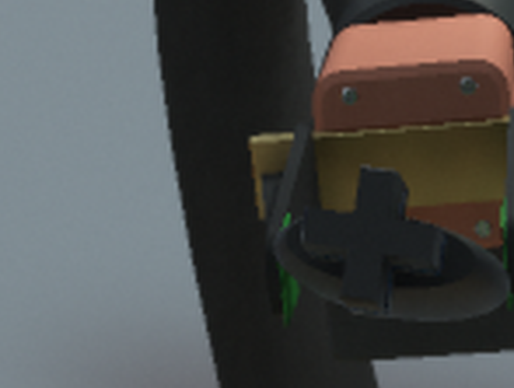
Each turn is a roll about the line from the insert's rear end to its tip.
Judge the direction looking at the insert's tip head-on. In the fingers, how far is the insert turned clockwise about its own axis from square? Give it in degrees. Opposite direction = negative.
13
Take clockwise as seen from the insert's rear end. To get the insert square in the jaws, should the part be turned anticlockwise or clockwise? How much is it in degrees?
clockwise, 13°
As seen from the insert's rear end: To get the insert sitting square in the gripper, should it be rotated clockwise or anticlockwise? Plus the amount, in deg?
clockwise, 13°
